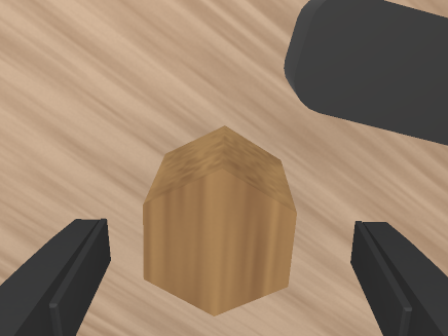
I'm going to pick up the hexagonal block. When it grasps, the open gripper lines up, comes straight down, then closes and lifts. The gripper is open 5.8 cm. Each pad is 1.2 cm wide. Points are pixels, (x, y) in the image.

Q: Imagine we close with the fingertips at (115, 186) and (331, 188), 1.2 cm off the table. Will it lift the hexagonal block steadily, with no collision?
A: Yes.
